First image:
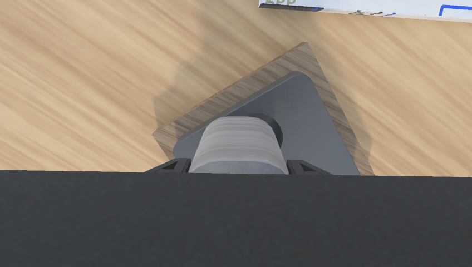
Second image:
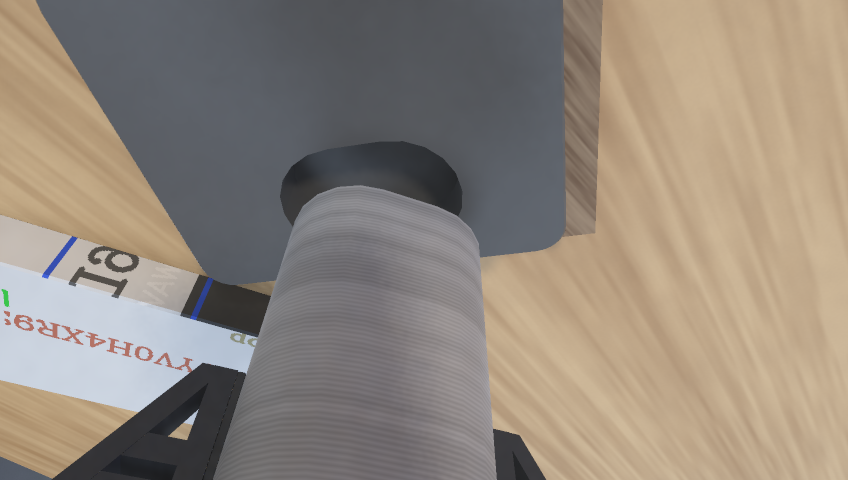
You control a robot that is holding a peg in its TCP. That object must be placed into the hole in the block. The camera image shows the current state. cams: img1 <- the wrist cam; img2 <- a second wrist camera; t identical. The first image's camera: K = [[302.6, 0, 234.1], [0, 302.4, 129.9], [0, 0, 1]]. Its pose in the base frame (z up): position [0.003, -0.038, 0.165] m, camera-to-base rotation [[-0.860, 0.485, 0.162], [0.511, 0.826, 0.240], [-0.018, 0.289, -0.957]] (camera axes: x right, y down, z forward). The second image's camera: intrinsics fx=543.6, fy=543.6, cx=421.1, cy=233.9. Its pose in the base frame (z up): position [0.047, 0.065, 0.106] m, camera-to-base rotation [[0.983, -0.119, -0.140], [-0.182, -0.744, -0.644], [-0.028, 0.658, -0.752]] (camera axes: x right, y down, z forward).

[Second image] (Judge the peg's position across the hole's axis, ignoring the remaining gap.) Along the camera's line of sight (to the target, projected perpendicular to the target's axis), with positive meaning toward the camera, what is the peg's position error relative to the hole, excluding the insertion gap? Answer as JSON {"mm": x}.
{"mm": -3.7}

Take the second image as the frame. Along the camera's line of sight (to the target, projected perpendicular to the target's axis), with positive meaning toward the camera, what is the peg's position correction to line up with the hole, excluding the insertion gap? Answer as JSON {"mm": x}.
{"mm": 3.7}

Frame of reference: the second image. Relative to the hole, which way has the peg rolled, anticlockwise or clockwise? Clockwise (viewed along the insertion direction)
Clockwise

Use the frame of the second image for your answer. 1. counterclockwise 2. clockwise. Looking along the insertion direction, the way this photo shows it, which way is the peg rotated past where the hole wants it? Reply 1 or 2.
2

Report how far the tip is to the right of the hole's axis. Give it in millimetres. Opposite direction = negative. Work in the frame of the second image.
4.1

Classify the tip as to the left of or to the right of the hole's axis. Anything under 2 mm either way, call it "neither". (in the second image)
Right

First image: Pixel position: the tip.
(238, 142)

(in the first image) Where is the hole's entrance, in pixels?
(248, 142)

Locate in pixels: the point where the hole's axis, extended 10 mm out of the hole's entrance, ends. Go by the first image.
(249, 150)

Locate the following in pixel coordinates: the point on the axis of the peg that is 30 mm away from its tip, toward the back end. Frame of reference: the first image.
(238, 169)

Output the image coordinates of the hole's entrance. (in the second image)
(371, 202)

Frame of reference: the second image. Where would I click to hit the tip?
(387, 249)

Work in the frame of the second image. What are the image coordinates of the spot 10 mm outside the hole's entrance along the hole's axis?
(365, 237)

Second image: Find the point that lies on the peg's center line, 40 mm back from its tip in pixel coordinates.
(363, 465)

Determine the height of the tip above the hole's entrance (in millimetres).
8.1 mm

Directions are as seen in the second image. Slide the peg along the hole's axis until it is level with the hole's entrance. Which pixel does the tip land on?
(390, 220)

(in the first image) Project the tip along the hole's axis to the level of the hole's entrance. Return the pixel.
(238, 137)

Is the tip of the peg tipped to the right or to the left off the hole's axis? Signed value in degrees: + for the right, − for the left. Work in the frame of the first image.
0
